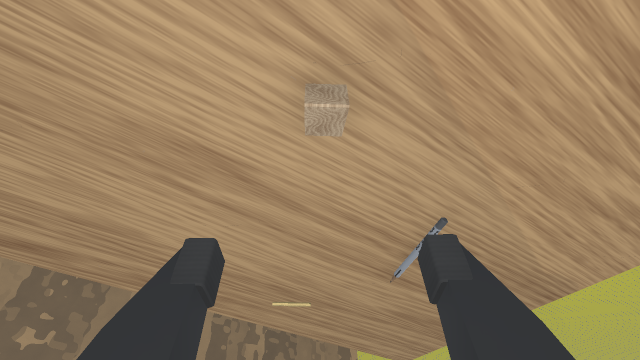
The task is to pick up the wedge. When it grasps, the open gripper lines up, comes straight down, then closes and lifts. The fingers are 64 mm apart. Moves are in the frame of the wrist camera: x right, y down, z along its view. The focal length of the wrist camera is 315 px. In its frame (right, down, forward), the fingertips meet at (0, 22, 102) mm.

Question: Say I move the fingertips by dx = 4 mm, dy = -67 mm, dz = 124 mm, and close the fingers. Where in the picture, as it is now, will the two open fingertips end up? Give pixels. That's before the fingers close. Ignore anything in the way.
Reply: (281, 117) and (371, 116)

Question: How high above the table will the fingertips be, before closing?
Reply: 14 mm

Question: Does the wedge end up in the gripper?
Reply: Yes
